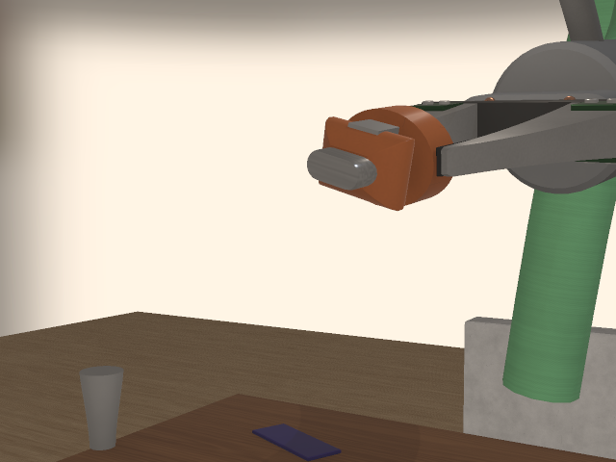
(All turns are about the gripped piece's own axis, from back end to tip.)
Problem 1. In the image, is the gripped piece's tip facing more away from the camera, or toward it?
Toward

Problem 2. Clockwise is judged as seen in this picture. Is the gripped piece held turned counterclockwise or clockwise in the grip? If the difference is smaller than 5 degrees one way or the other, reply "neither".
Clockwise

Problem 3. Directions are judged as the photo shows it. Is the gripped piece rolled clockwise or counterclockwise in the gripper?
Clockwise

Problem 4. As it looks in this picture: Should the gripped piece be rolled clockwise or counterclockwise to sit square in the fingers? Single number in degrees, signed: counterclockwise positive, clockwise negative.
+12
